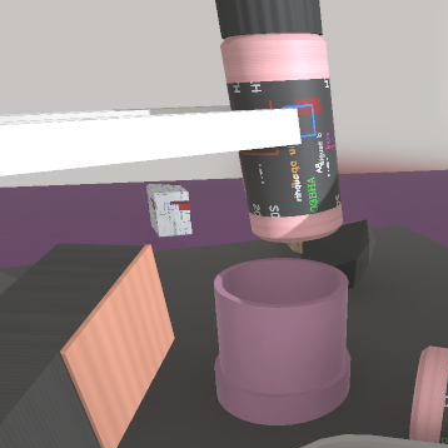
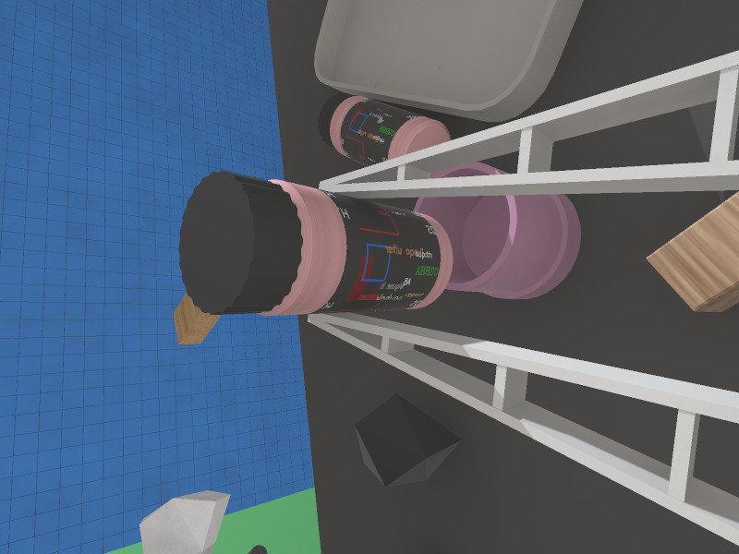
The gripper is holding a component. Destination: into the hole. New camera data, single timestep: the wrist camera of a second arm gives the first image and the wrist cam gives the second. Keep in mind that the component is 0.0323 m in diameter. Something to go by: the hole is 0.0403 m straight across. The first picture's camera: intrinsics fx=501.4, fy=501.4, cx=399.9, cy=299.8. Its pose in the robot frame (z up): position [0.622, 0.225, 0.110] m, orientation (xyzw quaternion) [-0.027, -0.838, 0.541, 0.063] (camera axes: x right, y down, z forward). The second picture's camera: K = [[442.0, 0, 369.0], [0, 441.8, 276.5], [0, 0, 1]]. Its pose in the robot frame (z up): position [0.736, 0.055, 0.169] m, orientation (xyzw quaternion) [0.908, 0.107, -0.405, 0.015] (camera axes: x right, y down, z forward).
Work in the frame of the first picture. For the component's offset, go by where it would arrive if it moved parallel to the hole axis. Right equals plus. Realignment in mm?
-6 mm

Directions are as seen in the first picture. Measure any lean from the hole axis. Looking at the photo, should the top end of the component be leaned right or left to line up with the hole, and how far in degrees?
Right, 7°

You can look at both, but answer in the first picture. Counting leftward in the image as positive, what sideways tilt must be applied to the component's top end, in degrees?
-7°

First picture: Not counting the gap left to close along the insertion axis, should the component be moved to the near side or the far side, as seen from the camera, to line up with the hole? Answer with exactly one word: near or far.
near

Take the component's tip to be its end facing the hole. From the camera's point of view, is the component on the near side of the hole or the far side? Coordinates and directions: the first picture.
The far side.

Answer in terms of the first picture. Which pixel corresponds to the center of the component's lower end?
(298, 230)

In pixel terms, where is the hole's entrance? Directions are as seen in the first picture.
(283, 279)

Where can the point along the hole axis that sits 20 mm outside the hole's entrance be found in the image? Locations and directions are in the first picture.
(281, 223)

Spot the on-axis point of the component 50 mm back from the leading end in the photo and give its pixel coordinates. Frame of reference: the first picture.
(278, 79)

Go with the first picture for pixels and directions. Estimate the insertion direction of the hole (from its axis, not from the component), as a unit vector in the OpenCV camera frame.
[-0.08, 0.91, 0.41]

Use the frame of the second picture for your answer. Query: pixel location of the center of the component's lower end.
(414, 261)

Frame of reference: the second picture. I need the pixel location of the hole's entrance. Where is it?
(457, 226)

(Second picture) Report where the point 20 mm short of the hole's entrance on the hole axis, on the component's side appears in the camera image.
(419, 217)

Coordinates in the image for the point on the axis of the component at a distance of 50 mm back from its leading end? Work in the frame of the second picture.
(300, 250)

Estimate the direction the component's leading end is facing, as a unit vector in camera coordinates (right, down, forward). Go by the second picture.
[0.66, 0.03, 0.75]

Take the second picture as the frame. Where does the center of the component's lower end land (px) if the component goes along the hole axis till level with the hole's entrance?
(439, 264)

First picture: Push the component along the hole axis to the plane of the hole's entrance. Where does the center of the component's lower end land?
(299, 265)
